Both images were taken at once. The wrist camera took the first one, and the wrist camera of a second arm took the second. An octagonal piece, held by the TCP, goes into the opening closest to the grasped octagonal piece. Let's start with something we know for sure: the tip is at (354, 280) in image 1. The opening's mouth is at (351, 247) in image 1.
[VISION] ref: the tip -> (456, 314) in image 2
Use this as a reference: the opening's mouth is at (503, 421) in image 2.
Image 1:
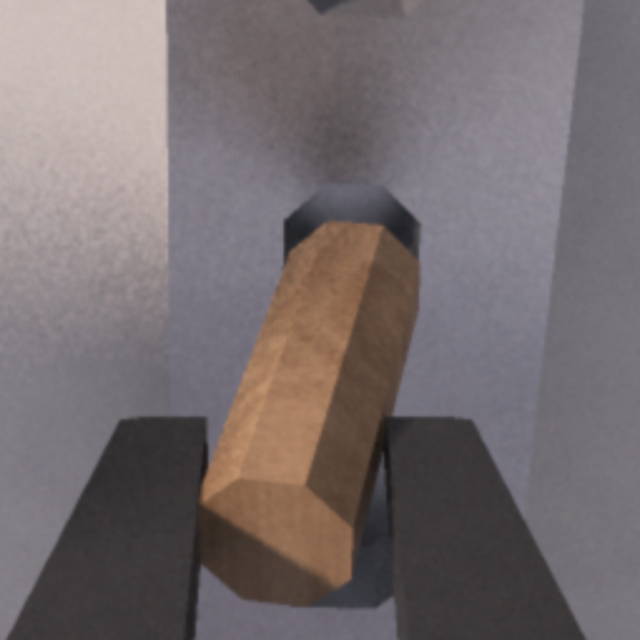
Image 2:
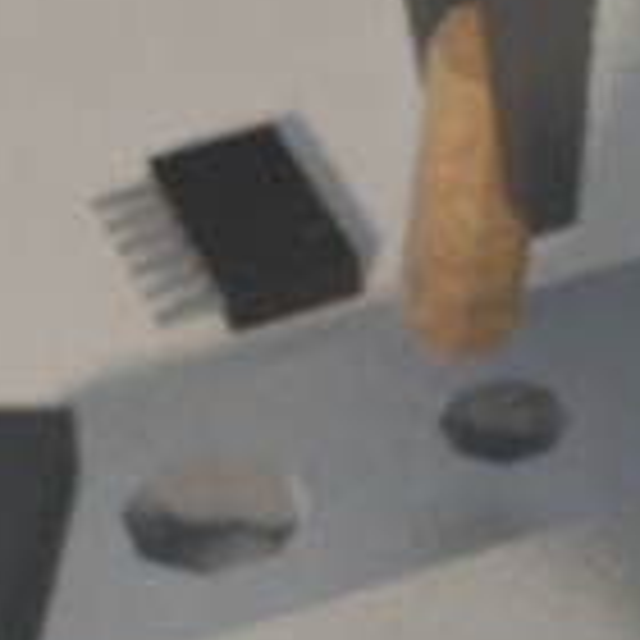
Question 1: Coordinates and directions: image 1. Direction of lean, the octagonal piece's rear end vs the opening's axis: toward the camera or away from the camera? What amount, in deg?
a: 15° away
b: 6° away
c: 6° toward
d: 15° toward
b

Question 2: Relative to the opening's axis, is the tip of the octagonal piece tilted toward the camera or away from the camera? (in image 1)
Toward

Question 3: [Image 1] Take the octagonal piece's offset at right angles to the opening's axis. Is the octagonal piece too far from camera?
No

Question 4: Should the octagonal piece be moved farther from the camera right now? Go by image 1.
Yes

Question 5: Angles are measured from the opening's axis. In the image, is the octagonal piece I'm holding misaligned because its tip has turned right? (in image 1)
Yes

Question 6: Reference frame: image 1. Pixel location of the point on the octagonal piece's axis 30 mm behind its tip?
(286, 499)

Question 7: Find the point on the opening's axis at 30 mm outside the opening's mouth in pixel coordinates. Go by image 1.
(361, 405)

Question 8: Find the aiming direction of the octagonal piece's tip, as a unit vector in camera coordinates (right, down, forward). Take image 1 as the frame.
[0.19, -0.60, 0.78]

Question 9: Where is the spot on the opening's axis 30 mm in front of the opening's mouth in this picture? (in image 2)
(484, 184)

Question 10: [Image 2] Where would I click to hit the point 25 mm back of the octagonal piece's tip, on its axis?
(485, 127)

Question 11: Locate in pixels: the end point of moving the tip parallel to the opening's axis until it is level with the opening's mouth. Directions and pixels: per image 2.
(467, 434)

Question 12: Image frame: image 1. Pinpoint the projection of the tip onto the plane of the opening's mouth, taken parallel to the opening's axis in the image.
(349, 207)

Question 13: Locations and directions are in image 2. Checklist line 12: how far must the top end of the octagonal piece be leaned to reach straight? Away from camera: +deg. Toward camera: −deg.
8°

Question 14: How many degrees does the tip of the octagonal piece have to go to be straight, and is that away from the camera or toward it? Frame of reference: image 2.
8°, toward the camera

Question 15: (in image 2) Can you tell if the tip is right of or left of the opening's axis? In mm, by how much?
Left, 3.8 mm

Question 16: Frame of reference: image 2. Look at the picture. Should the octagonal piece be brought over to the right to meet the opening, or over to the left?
right
